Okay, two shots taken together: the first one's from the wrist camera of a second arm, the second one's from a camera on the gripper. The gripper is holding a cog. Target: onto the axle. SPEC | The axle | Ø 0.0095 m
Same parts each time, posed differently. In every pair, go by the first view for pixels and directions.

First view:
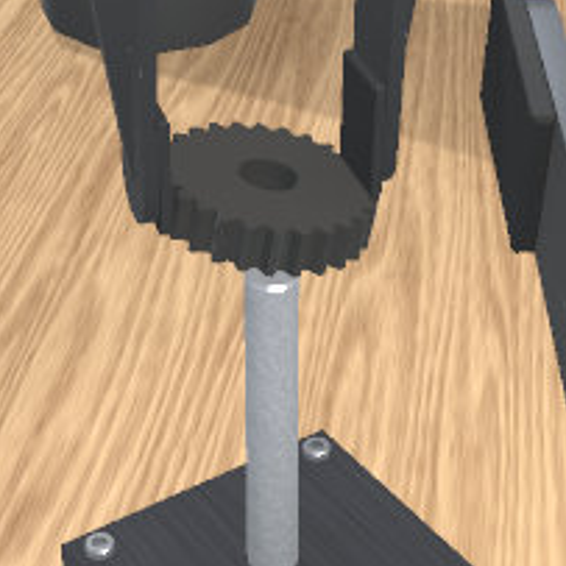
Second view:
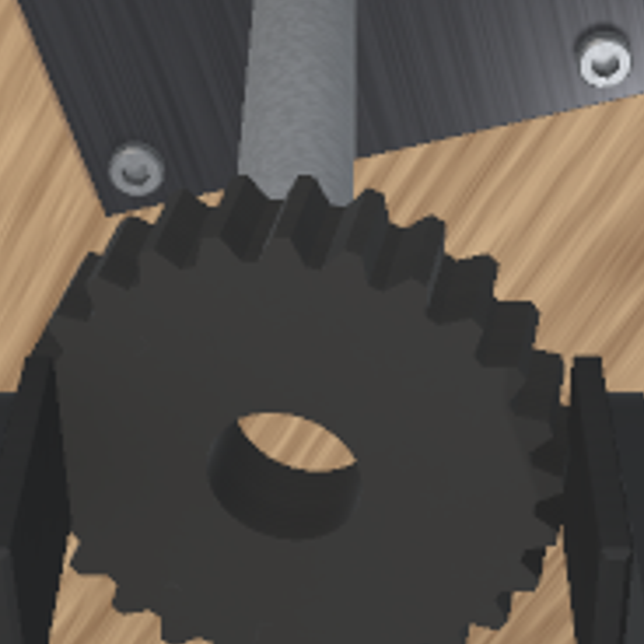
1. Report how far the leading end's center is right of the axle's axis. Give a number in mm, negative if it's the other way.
-2
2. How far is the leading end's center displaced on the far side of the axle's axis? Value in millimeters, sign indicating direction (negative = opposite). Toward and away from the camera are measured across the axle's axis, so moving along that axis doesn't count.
1
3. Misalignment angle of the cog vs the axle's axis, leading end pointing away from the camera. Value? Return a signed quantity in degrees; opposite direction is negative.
-1

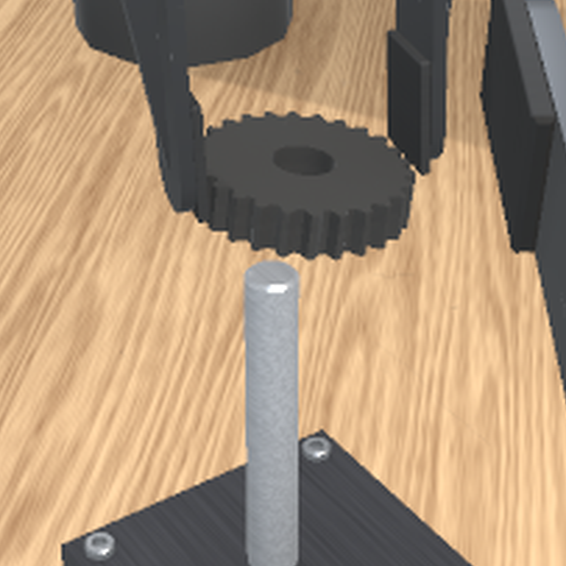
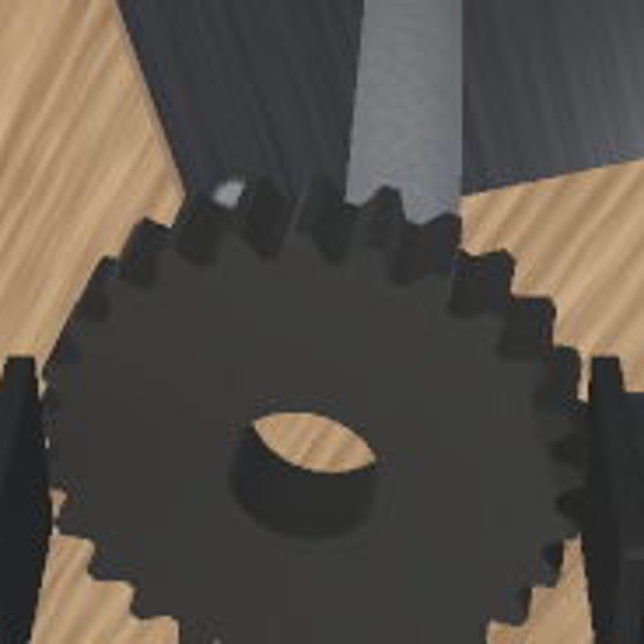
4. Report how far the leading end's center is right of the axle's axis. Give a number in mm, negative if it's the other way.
5
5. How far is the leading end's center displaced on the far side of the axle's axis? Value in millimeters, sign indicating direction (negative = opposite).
2
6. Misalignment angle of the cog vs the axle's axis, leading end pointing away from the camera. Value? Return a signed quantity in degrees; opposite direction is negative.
-2

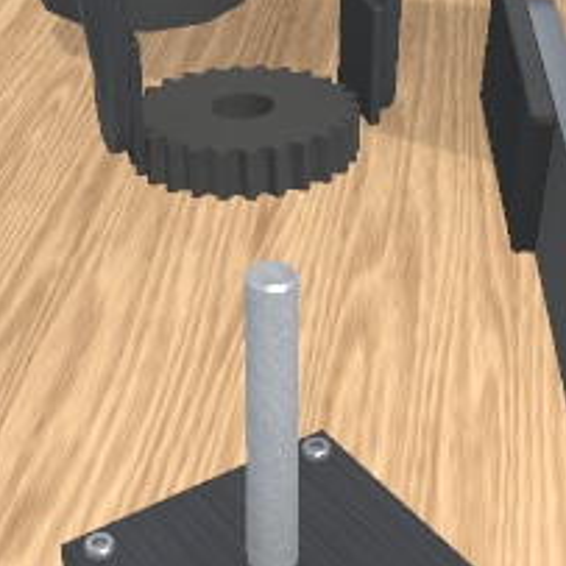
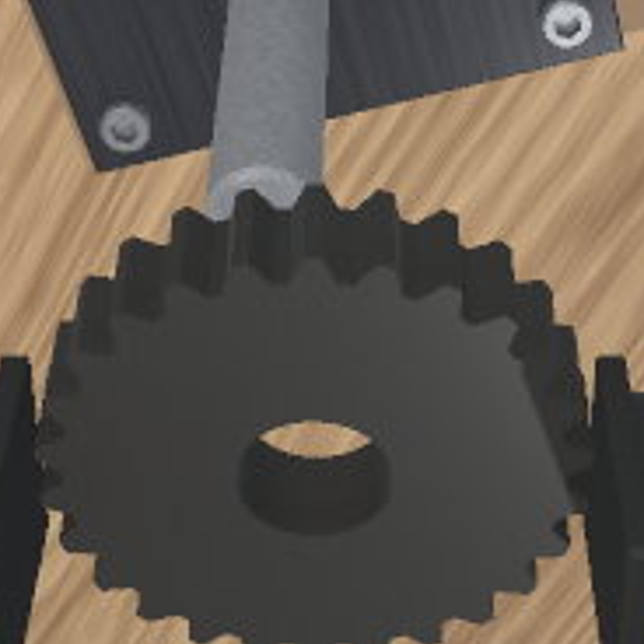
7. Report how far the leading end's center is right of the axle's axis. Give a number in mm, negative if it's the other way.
-4
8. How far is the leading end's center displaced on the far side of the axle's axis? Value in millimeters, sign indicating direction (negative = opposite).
-2
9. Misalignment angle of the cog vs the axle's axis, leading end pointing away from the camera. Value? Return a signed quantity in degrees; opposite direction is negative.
-5
